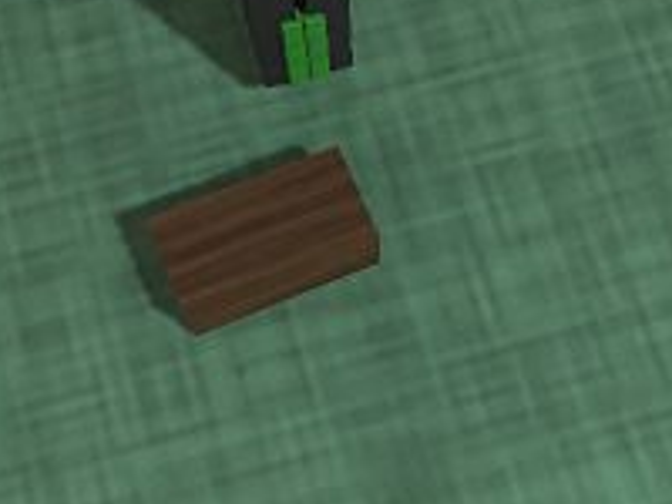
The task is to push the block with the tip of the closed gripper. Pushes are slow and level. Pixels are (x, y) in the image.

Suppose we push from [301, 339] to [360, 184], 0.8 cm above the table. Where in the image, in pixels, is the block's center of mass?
[265, 242]

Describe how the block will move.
It slides, and turns counterclockwise by about 30° (seen from above).
